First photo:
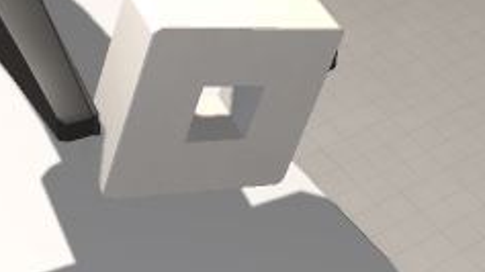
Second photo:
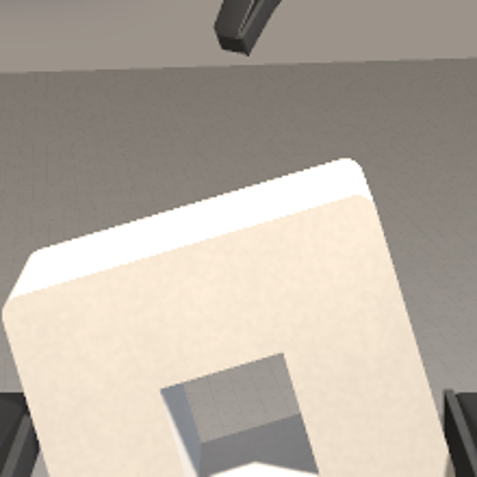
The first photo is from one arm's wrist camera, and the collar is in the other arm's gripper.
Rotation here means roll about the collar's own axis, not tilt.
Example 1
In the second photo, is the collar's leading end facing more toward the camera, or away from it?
away

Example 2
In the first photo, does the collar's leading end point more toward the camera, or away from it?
toward

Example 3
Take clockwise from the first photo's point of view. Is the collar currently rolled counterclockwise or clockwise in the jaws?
clockwise
